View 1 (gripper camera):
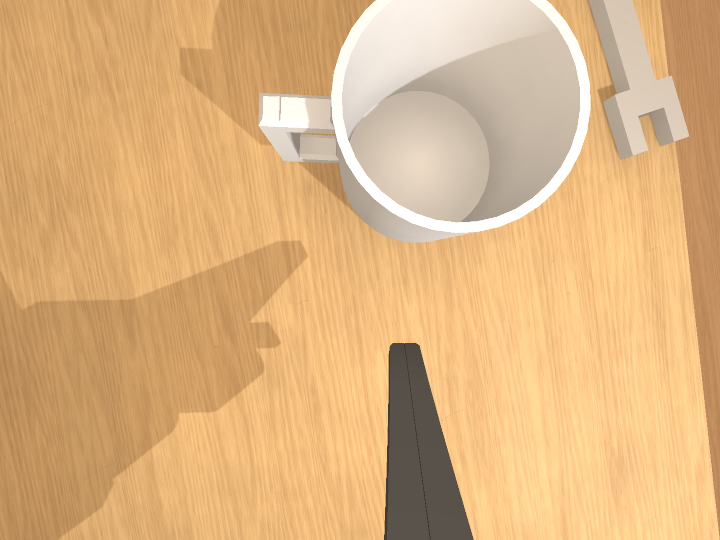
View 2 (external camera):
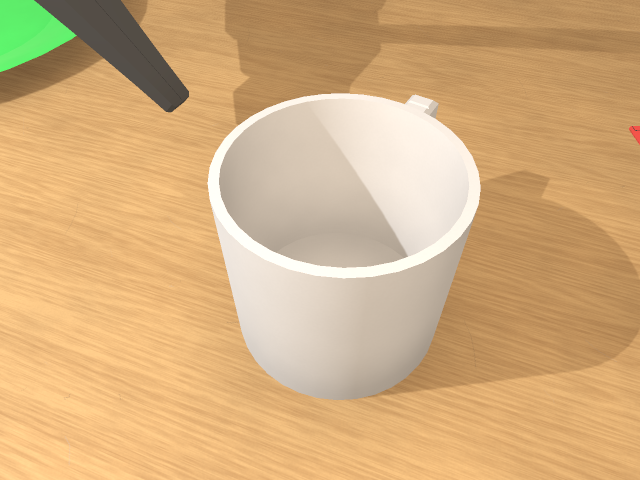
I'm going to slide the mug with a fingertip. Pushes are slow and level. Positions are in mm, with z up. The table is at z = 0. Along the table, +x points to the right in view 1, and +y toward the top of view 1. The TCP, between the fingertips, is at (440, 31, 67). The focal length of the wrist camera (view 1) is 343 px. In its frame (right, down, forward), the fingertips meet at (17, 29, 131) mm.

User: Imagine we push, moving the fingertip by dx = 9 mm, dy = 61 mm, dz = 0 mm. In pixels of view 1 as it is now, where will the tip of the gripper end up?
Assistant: (427, 183)

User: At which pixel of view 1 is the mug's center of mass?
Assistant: (417, 146)

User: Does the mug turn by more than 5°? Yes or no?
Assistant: No

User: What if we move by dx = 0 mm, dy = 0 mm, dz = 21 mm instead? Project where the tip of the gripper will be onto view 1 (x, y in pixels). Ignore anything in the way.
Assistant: (412, 363)

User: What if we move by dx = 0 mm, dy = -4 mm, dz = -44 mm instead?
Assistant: (390, 331)

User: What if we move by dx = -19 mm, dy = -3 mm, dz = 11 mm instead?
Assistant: (353, 363)

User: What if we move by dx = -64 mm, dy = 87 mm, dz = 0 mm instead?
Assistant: (232, 112)

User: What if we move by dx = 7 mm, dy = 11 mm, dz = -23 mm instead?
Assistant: (411, 309)

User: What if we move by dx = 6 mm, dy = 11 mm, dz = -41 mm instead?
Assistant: (403, 304)

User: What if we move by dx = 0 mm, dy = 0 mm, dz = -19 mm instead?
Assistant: (396, 334)

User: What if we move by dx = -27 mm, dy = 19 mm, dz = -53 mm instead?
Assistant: (338, 286)
